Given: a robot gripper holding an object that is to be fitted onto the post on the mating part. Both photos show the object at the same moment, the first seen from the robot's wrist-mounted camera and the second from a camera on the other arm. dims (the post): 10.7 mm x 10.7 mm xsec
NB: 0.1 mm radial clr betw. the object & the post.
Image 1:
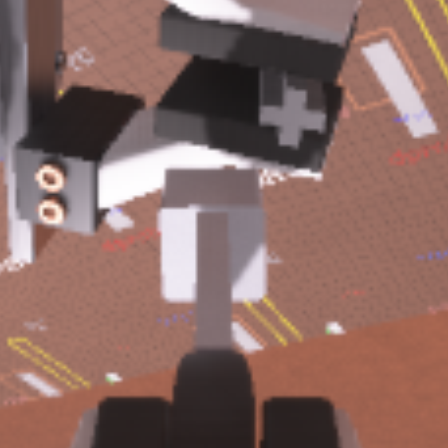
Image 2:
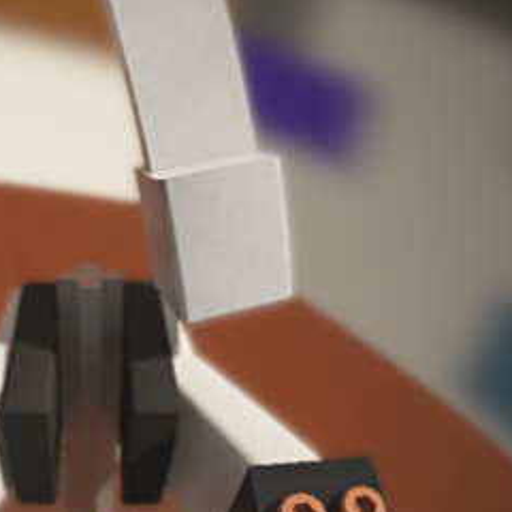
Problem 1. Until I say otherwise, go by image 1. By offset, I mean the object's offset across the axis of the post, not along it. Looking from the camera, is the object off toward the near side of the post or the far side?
Far side
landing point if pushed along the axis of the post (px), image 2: (218, 303)
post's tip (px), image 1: (292, 118)
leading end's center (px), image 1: (212, 209)
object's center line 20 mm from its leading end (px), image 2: (198, 150)

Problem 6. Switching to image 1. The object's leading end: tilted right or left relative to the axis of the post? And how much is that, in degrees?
3° left

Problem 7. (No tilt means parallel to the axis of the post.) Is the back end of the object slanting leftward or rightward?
It slants rightward.

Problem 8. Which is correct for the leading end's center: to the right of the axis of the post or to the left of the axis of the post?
left

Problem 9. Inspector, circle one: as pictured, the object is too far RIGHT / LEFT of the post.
Left
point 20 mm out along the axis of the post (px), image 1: (296, 180)

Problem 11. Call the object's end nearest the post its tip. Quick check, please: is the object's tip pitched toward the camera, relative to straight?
No

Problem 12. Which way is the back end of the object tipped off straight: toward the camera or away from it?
The back end is tipped toward the camera.
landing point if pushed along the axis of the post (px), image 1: (212, 203)

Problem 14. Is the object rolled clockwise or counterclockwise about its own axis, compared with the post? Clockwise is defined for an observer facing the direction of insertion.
counterclockwise
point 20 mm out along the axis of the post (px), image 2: (86, 153)
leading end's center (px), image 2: (219, 290)
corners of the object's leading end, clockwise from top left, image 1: (163, 166), (259, 165), (258, 251), (167, 251)
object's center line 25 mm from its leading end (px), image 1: (213, 272)
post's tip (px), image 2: (89, 275)
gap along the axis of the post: 2.0 mm

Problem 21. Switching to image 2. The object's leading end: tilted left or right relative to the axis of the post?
right

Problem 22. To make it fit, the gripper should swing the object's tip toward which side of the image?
Left
